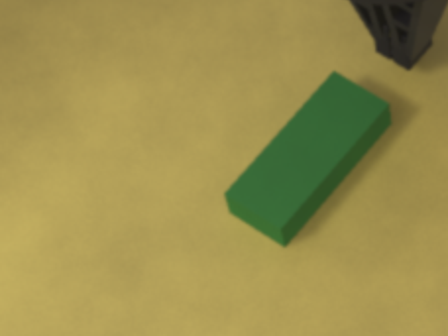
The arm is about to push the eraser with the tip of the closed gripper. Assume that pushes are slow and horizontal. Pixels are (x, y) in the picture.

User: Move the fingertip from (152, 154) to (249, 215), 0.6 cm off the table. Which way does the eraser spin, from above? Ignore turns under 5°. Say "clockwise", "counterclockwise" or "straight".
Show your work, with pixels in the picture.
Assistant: In the picture, it goes mostly right.
The center of mass is at (309, 157).
The push's line passes below the center of mass.
Pushing right, below the center of mass, turns it counterclockwise.
Answer: counterclockwise
